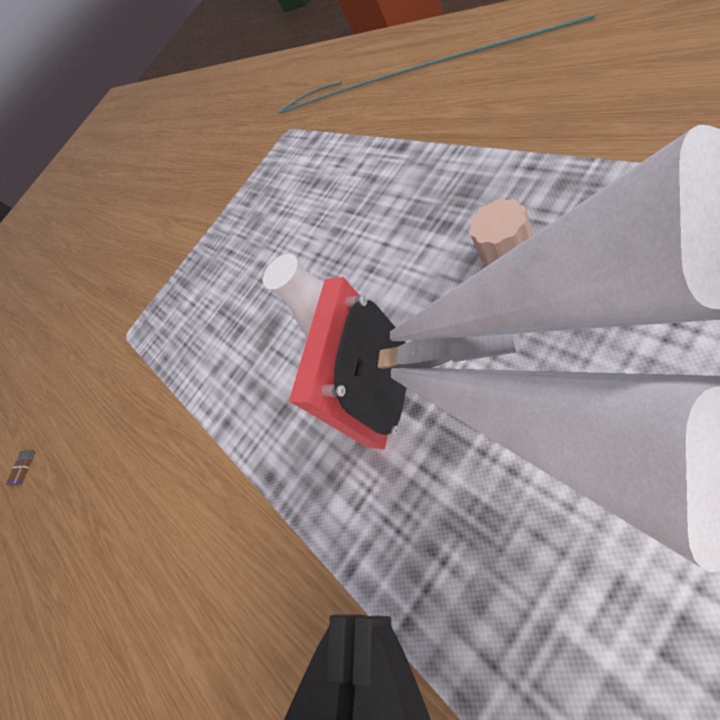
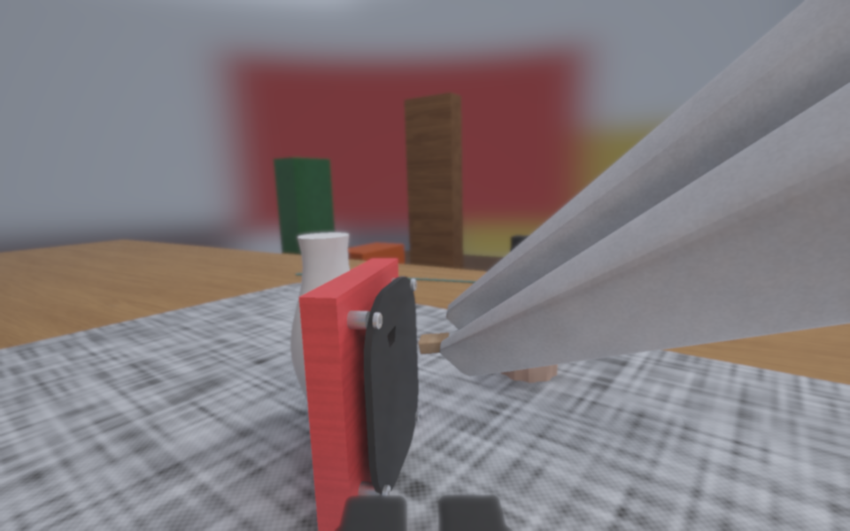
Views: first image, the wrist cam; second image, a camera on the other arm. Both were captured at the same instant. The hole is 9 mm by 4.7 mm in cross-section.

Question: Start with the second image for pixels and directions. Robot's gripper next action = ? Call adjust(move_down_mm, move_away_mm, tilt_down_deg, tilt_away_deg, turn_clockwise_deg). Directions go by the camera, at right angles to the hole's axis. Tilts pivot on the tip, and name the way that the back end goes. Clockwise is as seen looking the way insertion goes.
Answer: adjust(-2.0, -6.4, 7, -4, -2)
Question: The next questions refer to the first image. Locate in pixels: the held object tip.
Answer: (381, 360)
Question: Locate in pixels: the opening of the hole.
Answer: (359, 367)
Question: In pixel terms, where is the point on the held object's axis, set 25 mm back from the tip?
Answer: (434, 351)
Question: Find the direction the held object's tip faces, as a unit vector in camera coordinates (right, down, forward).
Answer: [-0.83, 0.15, 0.54]
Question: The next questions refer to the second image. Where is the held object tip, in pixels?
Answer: (420, 345)
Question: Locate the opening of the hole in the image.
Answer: (391, 337)
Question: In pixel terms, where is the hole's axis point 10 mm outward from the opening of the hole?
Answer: (424, 338)
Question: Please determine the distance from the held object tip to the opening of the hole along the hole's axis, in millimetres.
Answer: 7.6
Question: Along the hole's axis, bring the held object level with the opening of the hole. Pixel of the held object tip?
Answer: (397, 344)
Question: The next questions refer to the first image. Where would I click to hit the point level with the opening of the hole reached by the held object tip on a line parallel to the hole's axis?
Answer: (366, 361)
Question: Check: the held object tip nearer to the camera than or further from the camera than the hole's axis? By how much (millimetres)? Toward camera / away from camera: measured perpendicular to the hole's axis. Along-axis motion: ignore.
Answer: 6.0 mm further
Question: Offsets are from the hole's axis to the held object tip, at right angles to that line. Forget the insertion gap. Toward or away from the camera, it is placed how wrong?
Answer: Too far away from the camera
